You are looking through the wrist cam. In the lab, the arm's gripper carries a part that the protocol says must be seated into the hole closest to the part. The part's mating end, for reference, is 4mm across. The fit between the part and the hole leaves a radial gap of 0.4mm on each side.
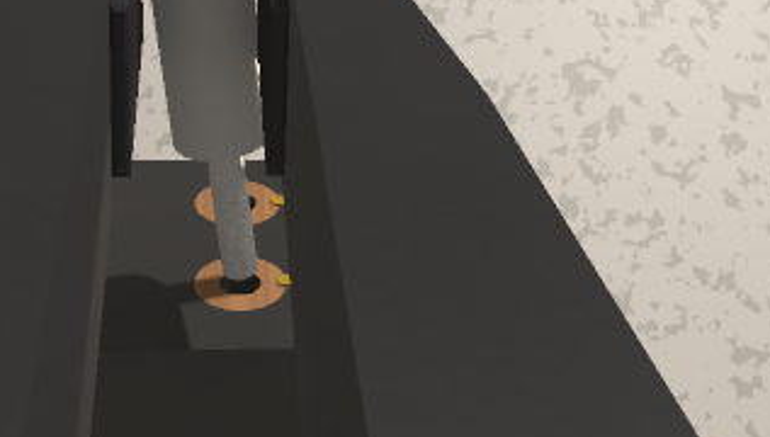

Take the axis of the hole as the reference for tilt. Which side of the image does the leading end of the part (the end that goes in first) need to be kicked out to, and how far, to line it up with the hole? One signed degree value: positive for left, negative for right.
8°

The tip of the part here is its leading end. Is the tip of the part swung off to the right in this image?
Yes.

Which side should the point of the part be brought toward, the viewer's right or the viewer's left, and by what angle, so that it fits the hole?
The viewer's left, 8°
